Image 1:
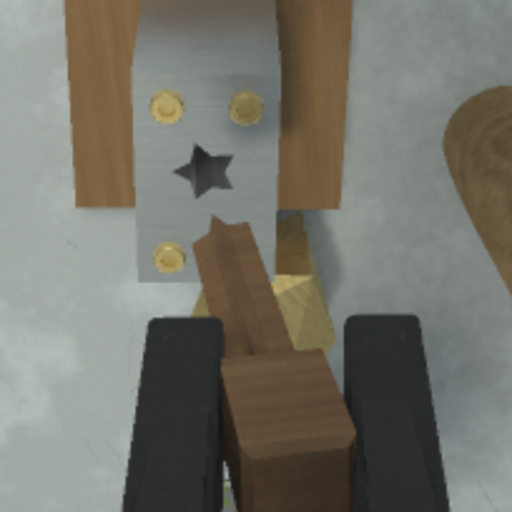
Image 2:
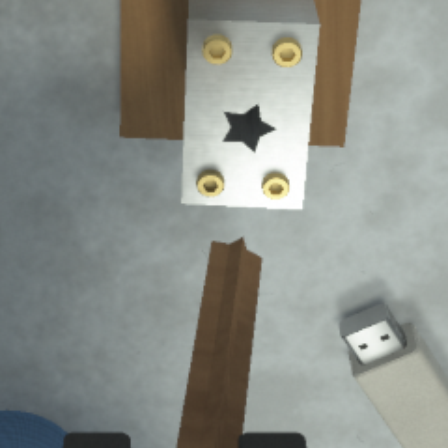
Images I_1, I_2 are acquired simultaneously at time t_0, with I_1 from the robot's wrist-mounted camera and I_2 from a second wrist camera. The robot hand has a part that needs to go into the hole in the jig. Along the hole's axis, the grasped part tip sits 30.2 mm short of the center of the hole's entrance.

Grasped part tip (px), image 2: [234, 254]
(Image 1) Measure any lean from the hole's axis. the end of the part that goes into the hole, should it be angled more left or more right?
right
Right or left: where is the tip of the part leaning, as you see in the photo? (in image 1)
left
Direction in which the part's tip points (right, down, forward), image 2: [0.18, -0.54, 0.82]
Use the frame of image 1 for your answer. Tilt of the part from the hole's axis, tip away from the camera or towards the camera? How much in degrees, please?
Away, 9.5°
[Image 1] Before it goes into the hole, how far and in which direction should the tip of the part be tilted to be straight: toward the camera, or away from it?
9.5° toward the camera
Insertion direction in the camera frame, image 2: [0.06, -0.41, 0.91]
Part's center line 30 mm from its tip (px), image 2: [211, 416]
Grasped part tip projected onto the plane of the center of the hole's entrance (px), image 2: [230, 155]
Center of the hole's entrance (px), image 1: [205, 172]
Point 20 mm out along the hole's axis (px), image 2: [251, 188]
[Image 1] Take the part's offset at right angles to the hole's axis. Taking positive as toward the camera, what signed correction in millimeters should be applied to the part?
-6.1 mm
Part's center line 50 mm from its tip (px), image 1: [280, 425]
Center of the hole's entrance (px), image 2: [247, 128]
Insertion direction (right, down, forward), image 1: [-0.07, -0.51, 0.86]
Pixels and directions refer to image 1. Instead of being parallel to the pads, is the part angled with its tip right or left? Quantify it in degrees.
Left, 9.2°
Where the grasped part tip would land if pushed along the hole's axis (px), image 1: [223, 139]
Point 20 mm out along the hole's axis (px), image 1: [204, 238]
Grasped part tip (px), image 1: [223, 241]
